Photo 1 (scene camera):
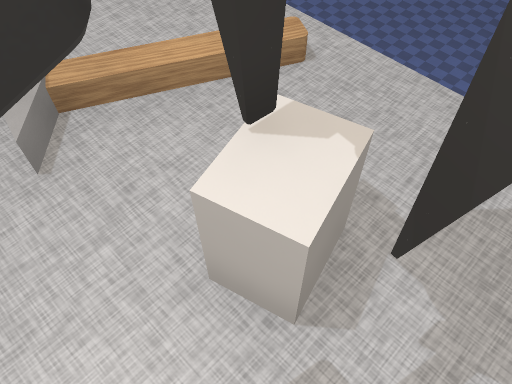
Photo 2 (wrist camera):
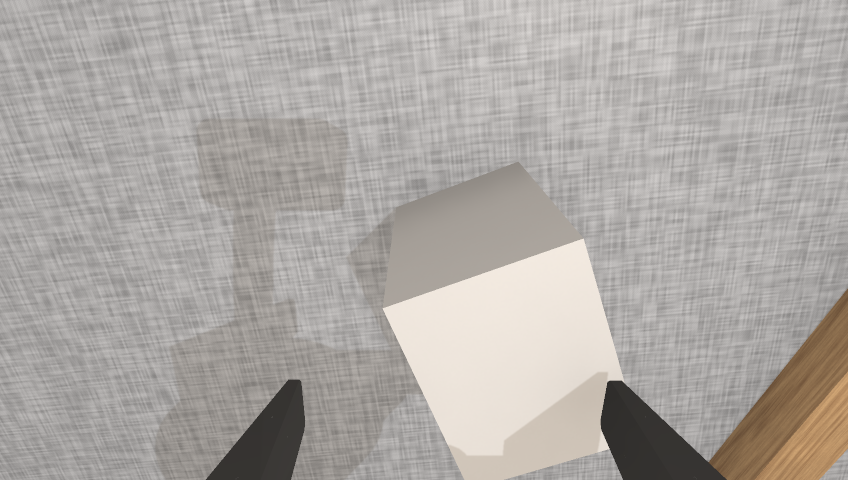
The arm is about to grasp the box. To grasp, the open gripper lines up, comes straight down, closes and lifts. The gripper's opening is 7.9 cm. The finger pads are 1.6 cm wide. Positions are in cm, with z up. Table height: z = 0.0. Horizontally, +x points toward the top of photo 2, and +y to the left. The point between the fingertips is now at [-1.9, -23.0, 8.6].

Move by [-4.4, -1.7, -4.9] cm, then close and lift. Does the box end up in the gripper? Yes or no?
No
